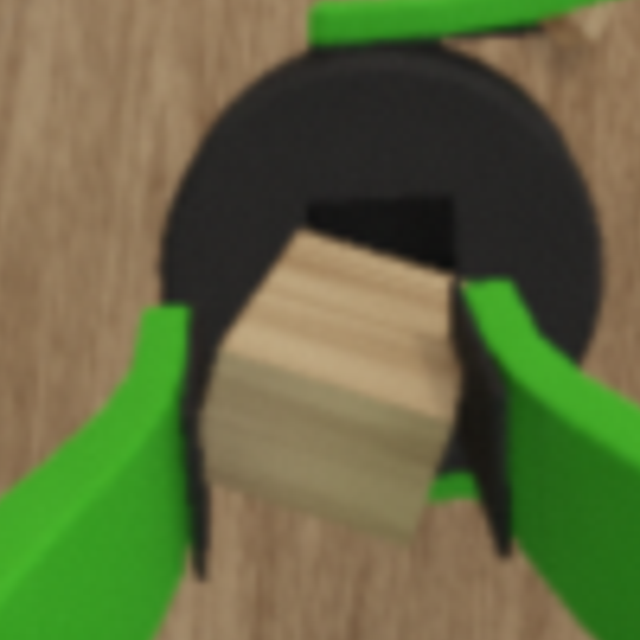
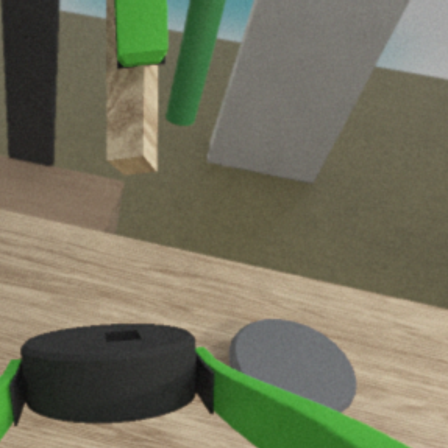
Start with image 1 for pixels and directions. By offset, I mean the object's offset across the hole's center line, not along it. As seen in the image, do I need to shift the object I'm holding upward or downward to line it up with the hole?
downward

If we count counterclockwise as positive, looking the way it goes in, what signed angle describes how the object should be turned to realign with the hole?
20°

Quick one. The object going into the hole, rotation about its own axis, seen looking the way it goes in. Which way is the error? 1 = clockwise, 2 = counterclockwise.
1

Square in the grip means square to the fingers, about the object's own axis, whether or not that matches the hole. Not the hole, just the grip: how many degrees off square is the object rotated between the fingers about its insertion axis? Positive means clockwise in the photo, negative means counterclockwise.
20°

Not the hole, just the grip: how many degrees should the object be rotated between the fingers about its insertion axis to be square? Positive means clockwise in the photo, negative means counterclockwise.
-20°

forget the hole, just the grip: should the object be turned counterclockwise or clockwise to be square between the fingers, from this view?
counterclockwise

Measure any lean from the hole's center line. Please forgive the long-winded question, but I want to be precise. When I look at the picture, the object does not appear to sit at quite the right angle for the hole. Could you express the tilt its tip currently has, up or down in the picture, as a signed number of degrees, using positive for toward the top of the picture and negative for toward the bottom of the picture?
-2°

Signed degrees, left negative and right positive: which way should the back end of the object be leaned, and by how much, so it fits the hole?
+4°
